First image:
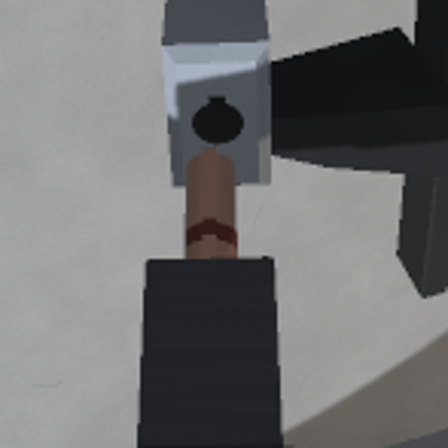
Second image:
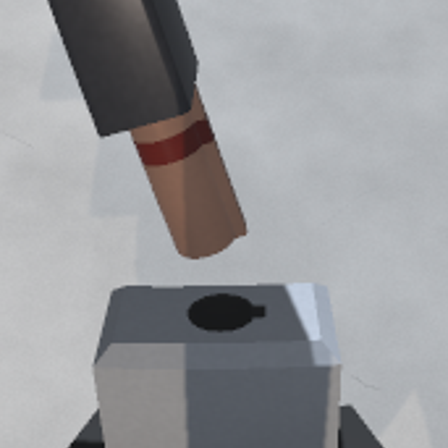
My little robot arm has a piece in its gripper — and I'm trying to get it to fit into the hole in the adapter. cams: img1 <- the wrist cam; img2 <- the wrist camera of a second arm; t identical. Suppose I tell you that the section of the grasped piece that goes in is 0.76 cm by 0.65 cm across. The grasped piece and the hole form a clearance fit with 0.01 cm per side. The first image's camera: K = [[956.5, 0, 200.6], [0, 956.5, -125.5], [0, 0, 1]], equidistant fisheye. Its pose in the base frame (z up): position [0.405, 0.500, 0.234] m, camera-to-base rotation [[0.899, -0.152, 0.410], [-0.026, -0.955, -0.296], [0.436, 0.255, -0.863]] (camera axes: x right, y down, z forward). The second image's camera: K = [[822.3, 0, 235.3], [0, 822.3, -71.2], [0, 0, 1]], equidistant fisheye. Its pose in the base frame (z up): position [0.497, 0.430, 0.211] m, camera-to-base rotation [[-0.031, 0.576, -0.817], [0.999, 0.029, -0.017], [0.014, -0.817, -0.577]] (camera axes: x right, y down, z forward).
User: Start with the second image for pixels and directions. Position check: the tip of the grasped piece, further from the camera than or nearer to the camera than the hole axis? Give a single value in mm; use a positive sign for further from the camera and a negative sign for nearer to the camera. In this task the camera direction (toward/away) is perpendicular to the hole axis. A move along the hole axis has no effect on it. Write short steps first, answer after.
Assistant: The second image: tip at (207, 242), hole at (221, 312)
The first image: tip at (210, 166), hole at (217, 123)
Let g be the gap along the axis, d the offset away from the second image's camera, and s the offset to the right in the second image
s ≈ -1.1 mm
In the second image it looks 7.4 mm out along the axis: 0.82 g + 0.58 d = 7.4
In the first image it looks -1.0 mm across the axis (right is positive): -1.0 d - 0.08 s = -1.0
Solving: g = 8.3 mm, d = 1.1 mm
=> 1.1

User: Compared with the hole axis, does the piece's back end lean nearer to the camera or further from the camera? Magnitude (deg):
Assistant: further, 1°

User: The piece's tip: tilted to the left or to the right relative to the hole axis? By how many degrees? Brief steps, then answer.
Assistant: Tip at (207, 242)
20 mm back along its center line: (141, 66)
If it were straight, that would be at (198, 57)
The difference has a component of 58.3 px to the left
At about 10.57 px/mm, that's 58.3 / 10.57 = 5.5 mm
Its back end leans asin(5.5 / 20) = 16° that way, so its tip points to the right
=> right, 16°

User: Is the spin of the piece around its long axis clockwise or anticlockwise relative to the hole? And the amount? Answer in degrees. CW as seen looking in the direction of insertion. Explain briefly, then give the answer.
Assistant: Across its tip, its midline runs from (172, 250) to (242, 232)
Matched to the hole, that would run from (172, 250) to (242, 232)
So it's rolled about 0°
=> 0°
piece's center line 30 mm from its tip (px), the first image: (211, 373)
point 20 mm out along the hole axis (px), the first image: (218, 217)
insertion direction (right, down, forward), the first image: [0.01, -0.35, 0.94]
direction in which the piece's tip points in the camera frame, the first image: [0.00, -0.60, 0.80]
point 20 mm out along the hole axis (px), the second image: (213, 142)
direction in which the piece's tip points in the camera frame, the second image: [0.31, 0.94, 0.13]
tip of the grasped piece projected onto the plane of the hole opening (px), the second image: (211, 306)
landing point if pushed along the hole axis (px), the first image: (210, 130)

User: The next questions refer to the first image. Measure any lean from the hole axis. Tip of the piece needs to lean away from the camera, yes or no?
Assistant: Yes

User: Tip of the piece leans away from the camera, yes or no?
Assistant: No
